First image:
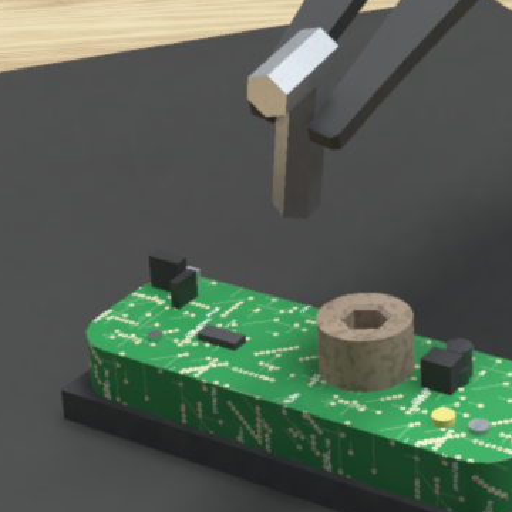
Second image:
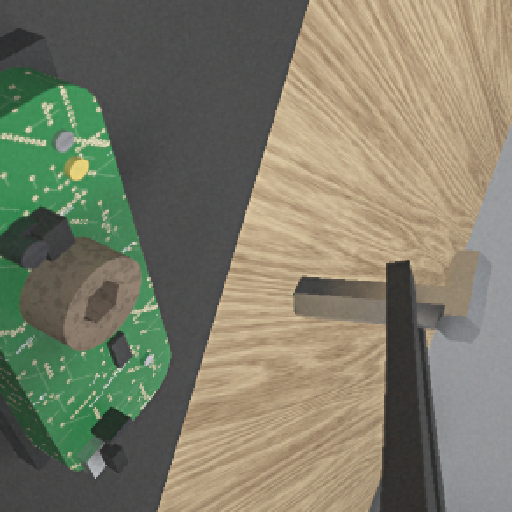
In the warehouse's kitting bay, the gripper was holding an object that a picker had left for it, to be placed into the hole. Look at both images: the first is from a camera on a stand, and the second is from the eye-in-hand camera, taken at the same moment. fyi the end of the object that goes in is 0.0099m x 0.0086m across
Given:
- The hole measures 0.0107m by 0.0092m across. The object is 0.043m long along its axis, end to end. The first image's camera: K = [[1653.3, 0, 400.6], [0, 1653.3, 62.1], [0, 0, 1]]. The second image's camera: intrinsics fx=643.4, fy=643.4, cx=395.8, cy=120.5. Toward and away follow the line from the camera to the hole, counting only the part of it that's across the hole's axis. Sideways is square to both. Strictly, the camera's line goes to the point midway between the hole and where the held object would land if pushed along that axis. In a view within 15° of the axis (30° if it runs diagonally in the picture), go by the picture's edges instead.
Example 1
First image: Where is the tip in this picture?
(296, 205)

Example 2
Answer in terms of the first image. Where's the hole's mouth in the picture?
(364, 316)

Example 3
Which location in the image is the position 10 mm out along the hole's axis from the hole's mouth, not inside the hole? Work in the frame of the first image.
(363, 276)

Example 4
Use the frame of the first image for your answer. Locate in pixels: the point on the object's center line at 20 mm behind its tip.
(300, 132)

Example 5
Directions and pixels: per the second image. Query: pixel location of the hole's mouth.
(105, 303)

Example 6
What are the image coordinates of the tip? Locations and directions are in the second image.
(300, 296)

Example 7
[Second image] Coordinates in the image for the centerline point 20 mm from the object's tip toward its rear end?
(382, 303)

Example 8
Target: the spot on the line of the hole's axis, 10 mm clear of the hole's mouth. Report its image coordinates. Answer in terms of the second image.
(139, 320)

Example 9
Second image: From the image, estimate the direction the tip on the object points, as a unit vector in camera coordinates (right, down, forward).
[-0.95, 0.01, 0.30]

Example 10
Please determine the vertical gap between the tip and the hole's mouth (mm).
37.0

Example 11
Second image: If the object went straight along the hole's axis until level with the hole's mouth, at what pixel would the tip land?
(174, 239)

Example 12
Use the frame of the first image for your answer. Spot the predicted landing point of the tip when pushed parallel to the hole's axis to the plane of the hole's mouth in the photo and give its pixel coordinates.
(304, 361)

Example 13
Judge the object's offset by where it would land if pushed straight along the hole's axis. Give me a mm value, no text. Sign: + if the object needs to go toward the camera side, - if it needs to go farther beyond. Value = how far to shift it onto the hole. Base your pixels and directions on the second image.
11.8

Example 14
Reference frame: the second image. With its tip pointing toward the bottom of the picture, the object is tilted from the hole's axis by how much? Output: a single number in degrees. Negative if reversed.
17

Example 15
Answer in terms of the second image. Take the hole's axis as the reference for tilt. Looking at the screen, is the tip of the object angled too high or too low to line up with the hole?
Too low

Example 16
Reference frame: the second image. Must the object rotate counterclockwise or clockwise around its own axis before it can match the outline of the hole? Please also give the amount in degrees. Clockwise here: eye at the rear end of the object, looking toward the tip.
1° clockwise

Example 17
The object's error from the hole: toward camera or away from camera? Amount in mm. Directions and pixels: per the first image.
Toward camera, 18.0 mm.

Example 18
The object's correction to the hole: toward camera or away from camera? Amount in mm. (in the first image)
Away from camera, 18.0 mm.

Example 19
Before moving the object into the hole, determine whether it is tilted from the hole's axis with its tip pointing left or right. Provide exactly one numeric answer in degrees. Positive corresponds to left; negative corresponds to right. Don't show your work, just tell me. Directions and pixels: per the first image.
5

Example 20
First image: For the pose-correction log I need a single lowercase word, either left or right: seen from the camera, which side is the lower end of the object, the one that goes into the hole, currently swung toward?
left
